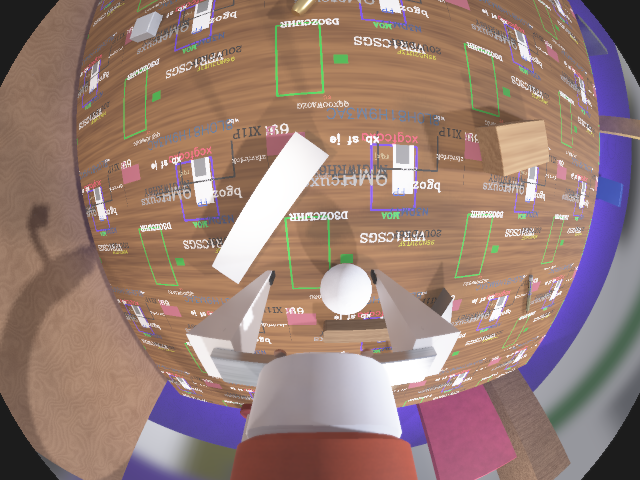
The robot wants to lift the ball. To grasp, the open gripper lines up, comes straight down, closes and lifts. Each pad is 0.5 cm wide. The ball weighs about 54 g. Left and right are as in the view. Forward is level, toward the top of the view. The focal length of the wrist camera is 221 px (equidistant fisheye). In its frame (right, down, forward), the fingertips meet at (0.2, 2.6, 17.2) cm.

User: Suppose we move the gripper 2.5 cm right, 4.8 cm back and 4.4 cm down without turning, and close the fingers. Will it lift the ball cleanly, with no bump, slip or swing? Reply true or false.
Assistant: true

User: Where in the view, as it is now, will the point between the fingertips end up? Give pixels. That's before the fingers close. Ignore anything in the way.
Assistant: (345, 290)

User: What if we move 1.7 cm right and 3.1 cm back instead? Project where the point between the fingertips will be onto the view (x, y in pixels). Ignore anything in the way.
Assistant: (342, 303)

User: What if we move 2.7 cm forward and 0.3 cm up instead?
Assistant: (323, 243)

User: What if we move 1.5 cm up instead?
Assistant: (323, 283)
